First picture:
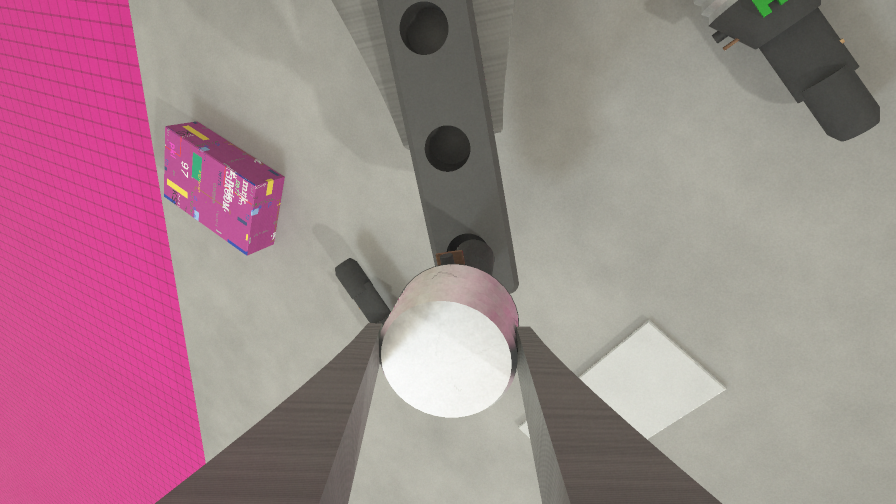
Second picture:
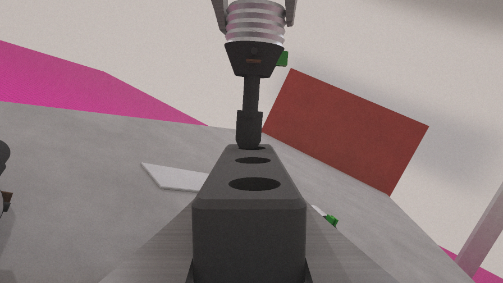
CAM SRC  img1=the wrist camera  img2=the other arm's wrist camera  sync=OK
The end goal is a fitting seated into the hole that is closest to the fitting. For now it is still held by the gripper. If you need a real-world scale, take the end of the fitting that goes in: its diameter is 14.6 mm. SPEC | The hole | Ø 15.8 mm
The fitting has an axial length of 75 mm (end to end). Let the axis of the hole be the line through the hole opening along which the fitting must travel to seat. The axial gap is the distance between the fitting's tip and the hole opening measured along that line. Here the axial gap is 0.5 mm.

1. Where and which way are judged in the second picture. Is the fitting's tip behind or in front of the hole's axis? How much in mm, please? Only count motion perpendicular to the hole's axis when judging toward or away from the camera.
1 mm behind

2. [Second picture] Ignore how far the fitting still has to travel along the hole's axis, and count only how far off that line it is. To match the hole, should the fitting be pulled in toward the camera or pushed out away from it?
Pulled in

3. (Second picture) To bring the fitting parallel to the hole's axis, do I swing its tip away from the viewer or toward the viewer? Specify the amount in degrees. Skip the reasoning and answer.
1° toward

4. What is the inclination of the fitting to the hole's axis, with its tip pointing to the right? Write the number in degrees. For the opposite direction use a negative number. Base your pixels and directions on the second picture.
-4

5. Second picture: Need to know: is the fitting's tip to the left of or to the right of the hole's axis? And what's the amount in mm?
2 mm left

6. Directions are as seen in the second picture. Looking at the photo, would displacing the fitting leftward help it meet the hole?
No

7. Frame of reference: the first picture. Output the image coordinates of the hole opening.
(468, 254)

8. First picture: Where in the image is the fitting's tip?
(475, 255)

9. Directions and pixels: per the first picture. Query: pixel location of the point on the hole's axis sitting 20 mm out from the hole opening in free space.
(465, 273)

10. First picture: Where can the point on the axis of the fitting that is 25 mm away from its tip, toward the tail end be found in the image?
(467, 280)

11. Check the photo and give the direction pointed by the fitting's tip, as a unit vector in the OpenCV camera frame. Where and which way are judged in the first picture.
[0.15, -0.32, 0.94]

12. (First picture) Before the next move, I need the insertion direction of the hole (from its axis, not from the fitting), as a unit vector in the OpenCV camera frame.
[0.08, -0.32, 0.94]

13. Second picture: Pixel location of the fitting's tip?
(247, 146)

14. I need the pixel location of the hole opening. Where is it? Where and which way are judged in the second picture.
(251, 148)

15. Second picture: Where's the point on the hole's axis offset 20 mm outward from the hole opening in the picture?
(252, 112)

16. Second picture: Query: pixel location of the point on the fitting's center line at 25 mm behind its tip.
(250, 103)

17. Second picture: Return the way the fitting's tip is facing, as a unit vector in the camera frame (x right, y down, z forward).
[-0.07, 0.99, 0.14]

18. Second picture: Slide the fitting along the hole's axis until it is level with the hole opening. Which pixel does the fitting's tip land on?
(247, 147)

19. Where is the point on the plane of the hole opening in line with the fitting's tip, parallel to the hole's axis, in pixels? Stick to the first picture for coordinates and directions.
(475, 255)

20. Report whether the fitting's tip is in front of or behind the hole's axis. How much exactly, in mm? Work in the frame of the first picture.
0 mm

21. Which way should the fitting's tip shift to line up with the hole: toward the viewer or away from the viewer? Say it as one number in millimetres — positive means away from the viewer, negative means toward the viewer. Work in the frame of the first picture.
0
